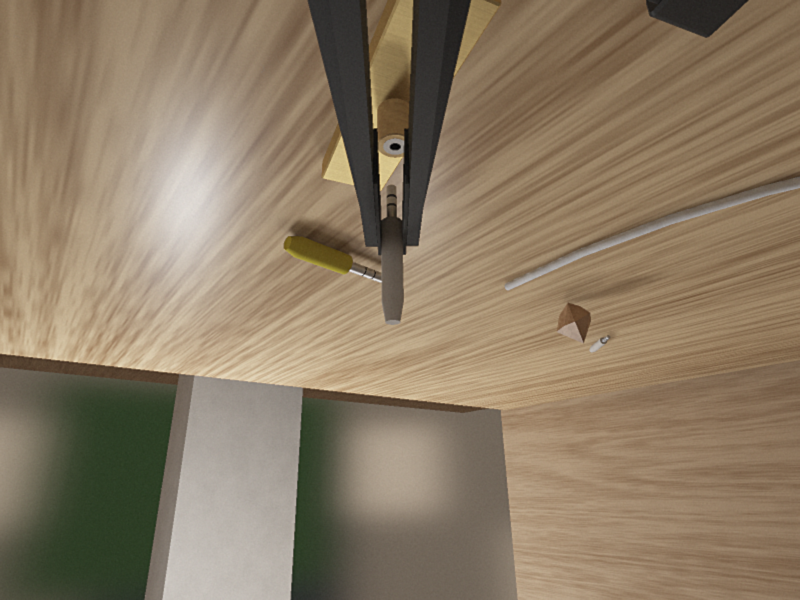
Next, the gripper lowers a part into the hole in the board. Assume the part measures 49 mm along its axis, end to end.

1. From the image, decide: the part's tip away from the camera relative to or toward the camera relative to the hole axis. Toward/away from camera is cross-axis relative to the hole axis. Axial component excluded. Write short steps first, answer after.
Tip at [391, 186], hole at [395, 146]
Gap along the axis ≈ 11.5 mm
Pushed straight in, it lands at [391, 159]
Its miss has a component of 12.3 px away from the camera
Scale that way ≈ 1.88 px/mm
Offset = 12.3 / 1.88 = 6.5 mm
Final answer: Away

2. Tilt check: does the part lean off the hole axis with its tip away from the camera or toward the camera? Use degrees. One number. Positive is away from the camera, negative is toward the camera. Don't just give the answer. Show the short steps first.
Tip at [391, 186]
30 mm back along its center line: [392, 265]
If it were straight, that would be at [392, 265]
The difference has a component of 0.0 px away from the camera
At about 1.34 px/mm, that's 0.0 / 1.34 = 0.0 mm
Its rear end leans asin(0.0 / 30) = 0° that way
Final answer: 0
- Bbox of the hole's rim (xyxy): [389, 142, 401, 150]
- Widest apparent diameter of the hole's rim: 12 px
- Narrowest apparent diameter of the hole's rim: 8 px
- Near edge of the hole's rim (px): [395, 142]
